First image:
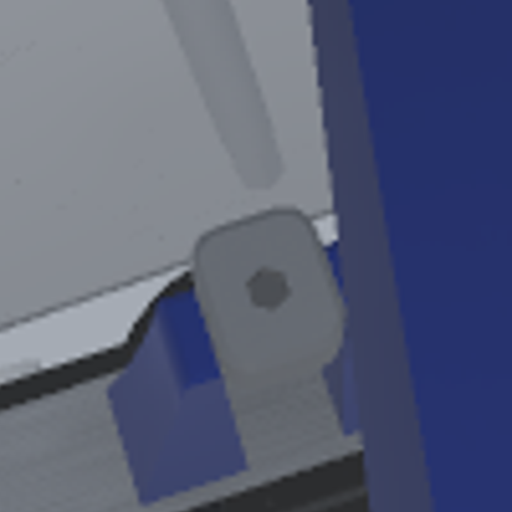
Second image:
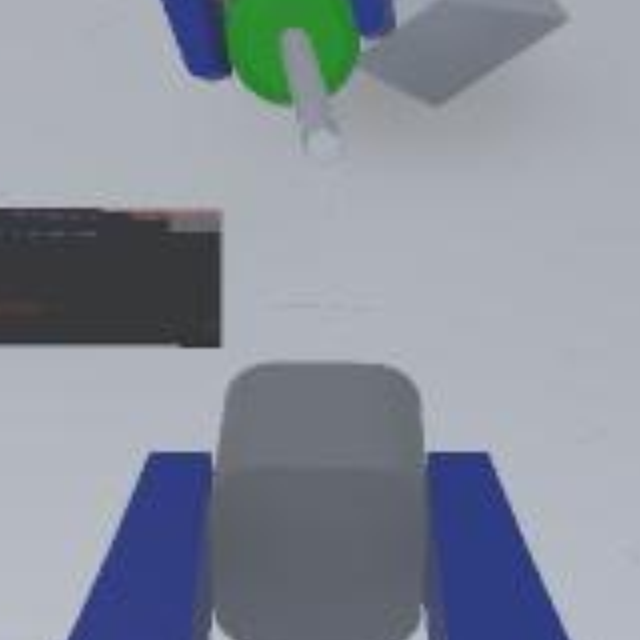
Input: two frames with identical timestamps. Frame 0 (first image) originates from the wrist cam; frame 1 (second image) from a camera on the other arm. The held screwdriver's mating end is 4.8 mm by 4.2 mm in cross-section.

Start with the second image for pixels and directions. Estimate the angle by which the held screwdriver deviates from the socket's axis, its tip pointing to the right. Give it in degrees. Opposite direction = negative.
5
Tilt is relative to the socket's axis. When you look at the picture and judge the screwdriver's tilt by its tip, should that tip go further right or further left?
The tip should go further left.
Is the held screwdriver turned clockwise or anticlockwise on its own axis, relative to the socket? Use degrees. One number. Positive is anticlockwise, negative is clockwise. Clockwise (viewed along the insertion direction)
5
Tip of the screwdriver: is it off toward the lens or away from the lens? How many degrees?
Toward the lens, 8°
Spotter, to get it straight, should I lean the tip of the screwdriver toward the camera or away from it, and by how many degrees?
Away from the camera, 8°
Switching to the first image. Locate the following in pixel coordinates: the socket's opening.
[268, 288]
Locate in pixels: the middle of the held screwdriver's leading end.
[260, 168]
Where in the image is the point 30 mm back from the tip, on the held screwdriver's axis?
[211, 40]
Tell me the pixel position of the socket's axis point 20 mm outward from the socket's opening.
[270, 255]
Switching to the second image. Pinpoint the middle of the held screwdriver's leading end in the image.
[323, 149]
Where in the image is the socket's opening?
[322, 443]
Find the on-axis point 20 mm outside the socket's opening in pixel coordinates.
[328, 327]
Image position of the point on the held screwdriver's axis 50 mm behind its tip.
[300, 61]
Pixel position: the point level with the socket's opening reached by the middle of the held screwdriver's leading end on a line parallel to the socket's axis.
[303, 442]
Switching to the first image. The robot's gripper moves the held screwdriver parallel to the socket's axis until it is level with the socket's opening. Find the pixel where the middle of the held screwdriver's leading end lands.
[255, 293]
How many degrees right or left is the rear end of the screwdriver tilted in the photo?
8° left.
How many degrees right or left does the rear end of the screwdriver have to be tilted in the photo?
8° right.
